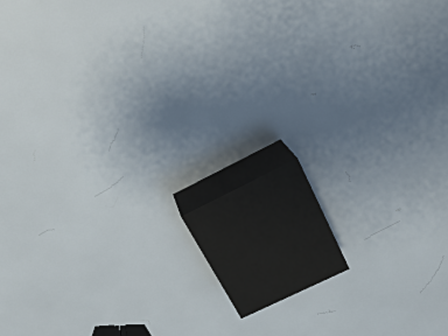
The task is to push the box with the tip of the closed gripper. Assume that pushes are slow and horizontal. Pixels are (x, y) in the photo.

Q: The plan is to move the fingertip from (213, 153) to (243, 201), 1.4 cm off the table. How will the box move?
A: It slides along with almost no turn.
